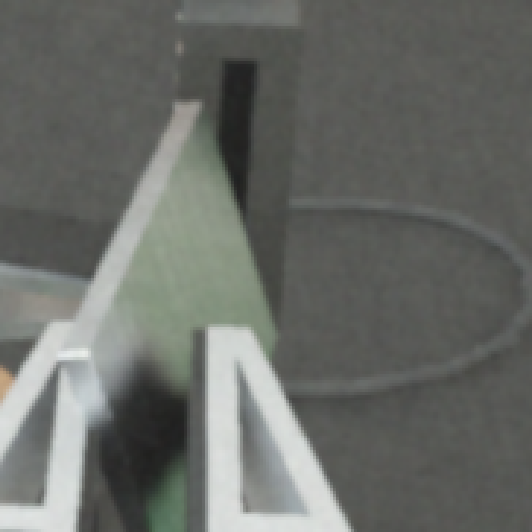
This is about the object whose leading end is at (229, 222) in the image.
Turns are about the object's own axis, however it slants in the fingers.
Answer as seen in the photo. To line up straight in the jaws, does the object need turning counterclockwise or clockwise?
clockwise
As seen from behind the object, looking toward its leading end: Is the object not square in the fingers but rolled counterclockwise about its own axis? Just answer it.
yes
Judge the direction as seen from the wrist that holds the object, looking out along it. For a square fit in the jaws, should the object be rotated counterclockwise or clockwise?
clockwise
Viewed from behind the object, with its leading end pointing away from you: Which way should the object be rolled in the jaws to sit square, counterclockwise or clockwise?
clockwise
